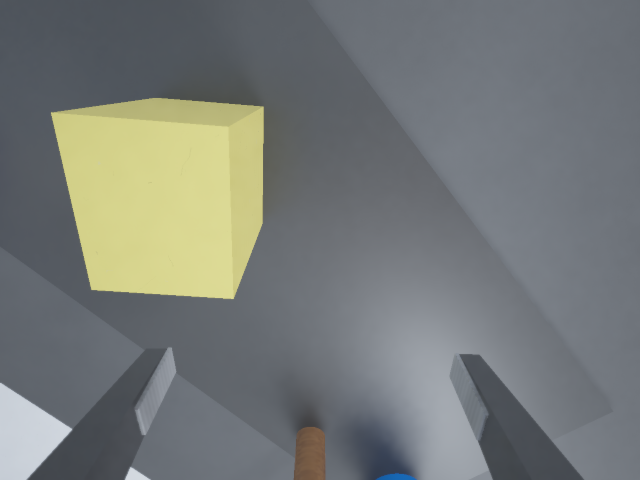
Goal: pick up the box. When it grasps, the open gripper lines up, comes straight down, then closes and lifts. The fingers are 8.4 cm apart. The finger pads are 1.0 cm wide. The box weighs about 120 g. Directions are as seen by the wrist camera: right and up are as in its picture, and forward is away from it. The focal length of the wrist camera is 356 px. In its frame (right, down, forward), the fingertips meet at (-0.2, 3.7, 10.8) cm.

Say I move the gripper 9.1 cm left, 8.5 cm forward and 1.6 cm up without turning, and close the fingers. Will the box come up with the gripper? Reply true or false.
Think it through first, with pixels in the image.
Open fingertips: (70, 277) and (225, 280)
Their height above the table: 6.6 cm
Way in: a finger hits the box at (231, 298).
Answer: false
